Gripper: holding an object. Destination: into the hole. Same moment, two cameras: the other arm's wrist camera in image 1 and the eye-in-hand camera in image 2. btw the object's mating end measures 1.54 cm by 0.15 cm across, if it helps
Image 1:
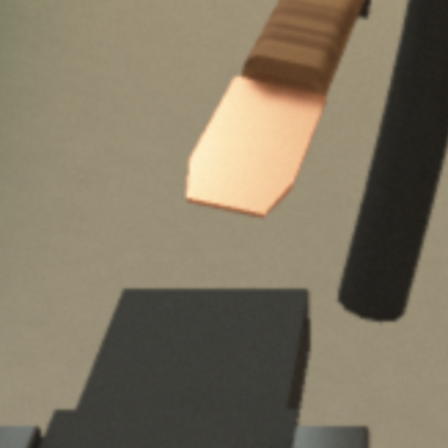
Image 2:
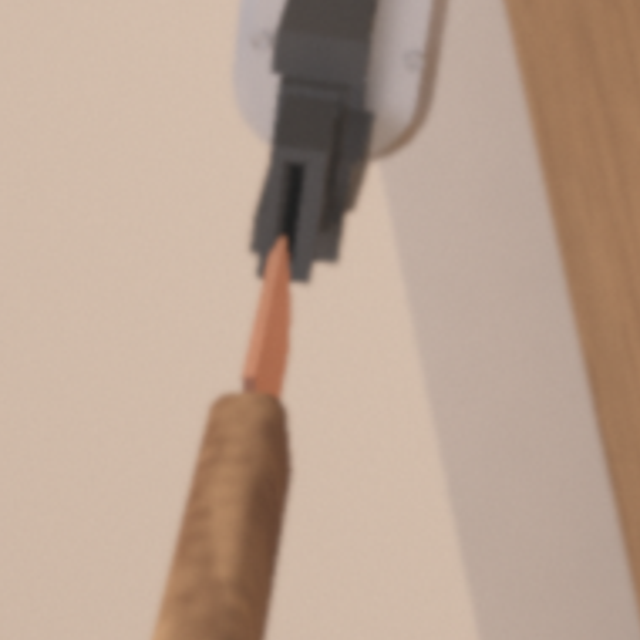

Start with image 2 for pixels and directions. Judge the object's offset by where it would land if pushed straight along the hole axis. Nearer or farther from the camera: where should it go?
farther

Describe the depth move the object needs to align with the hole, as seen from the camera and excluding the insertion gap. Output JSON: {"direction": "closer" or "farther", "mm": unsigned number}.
{"direction": "farther", "mm": 3.7}

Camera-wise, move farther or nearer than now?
Farther

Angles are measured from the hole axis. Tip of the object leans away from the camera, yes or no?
No

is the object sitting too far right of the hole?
yes

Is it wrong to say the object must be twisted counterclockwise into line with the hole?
Yes

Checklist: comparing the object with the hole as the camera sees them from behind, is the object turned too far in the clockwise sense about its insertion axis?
No

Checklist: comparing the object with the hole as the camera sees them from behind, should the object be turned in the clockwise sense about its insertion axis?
Yes
